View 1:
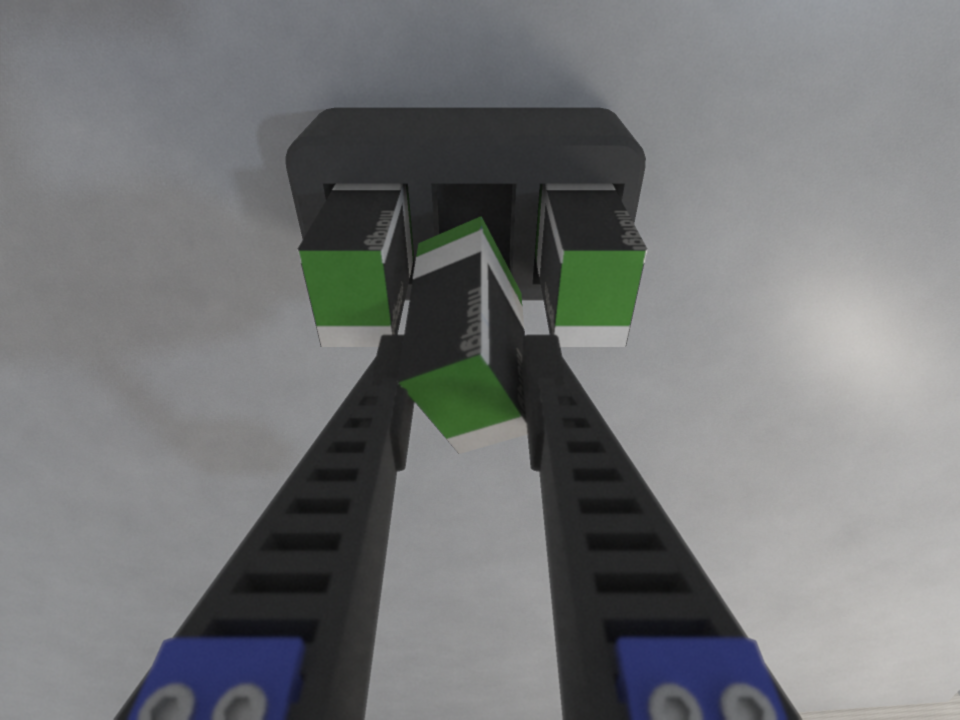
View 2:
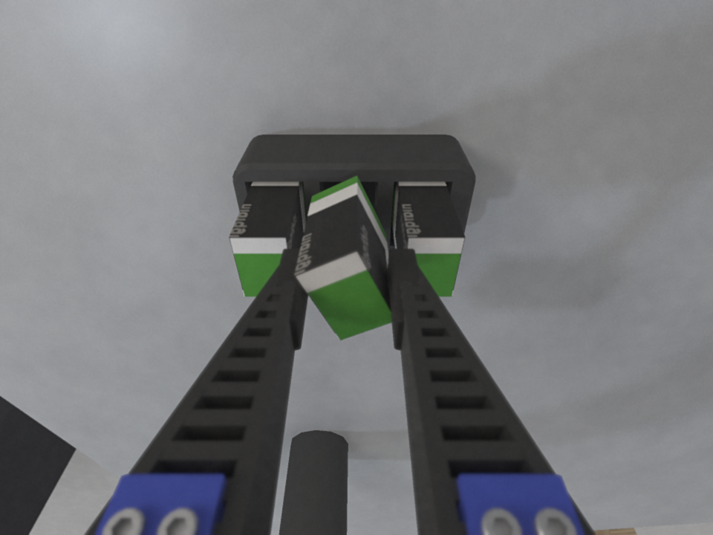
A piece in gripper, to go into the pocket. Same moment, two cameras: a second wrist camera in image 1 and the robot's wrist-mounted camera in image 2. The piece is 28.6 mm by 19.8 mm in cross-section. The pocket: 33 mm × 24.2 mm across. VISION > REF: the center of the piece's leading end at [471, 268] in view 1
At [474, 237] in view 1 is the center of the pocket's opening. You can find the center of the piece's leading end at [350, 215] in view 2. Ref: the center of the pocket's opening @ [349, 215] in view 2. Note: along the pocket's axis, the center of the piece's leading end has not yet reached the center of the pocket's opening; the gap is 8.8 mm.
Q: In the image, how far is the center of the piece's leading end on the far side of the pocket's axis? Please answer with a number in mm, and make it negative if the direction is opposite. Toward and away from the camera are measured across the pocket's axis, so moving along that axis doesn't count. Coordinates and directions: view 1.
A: +5.8

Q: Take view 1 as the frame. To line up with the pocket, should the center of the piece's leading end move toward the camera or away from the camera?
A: Toward

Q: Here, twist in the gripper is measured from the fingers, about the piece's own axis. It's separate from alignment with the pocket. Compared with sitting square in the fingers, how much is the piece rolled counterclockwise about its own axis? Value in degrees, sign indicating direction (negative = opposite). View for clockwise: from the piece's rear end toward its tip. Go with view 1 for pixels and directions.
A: +25

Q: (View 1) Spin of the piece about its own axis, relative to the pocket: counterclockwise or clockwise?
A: Counterclockwise

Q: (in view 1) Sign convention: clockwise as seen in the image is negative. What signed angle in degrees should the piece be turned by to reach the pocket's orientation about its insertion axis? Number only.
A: -25

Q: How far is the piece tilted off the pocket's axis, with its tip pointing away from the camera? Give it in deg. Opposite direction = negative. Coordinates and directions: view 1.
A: -5

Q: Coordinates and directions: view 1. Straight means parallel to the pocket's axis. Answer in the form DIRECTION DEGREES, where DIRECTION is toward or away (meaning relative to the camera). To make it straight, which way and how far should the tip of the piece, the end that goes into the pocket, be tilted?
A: away 5

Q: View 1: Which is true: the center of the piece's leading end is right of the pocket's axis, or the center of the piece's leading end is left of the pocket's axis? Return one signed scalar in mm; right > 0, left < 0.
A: -0.5

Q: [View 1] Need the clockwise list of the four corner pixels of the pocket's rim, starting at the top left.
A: [431, 183], [516, 183], [512, 284], [437, 284]

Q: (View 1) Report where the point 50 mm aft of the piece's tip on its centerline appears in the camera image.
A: [469, 393]

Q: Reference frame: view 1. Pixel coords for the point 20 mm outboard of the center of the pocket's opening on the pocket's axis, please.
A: [473, 269]

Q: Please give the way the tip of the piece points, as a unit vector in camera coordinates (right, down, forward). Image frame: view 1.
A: [0.00, -0.70, 0.72]

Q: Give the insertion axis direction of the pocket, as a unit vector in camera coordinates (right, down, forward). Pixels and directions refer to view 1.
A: [0.00, -0.63, 0.78]

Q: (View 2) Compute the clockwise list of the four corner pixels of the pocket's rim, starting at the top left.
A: [319, 181], [378, 181], [375, 246], [323, 246]

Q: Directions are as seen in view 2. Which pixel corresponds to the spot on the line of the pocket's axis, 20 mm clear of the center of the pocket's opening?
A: [348, 242]

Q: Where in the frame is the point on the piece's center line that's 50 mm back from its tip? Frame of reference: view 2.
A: [348, 289]

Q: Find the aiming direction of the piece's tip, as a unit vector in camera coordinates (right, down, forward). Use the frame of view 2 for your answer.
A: [0.00, -0.57, 0.82]

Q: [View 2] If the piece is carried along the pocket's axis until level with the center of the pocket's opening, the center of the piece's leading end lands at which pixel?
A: [350, 204]

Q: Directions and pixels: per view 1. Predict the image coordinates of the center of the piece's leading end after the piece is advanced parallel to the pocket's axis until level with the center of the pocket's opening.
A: [472, 254]

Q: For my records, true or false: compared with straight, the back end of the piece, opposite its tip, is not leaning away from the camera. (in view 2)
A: True

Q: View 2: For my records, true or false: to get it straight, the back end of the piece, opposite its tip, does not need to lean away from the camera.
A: False
